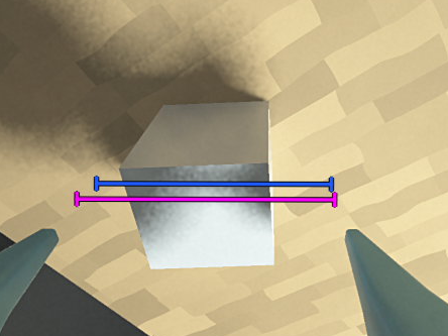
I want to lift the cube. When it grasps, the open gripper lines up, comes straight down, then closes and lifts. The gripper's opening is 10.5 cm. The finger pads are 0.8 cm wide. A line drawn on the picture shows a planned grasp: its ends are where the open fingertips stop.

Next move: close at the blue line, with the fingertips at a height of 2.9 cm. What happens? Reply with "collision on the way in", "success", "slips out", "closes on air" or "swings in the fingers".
success
